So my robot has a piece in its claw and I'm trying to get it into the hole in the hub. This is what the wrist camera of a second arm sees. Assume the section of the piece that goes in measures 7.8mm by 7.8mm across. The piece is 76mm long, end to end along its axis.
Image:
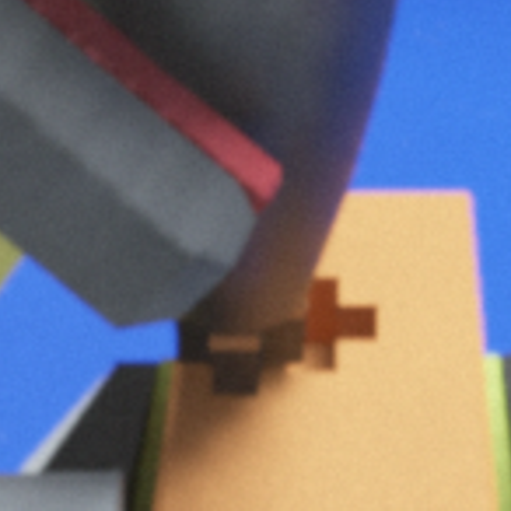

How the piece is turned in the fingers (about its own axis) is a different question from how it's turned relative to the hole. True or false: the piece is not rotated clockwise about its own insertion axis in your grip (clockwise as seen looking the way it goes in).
True
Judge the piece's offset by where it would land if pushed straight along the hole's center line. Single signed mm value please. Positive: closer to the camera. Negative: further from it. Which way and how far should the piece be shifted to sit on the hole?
-3.0
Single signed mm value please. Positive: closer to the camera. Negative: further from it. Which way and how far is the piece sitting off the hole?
3.0
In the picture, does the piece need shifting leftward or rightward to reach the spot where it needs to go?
It needs shifting rightward.
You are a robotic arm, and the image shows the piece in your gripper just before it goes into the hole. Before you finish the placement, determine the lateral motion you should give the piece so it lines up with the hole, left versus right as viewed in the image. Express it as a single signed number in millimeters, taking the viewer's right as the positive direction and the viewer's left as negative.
+4.5 mm
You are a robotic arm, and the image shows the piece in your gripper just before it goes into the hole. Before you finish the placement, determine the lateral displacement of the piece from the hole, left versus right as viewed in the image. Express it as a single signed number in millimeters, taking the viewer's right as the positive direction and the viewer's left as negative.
-4.5 mm
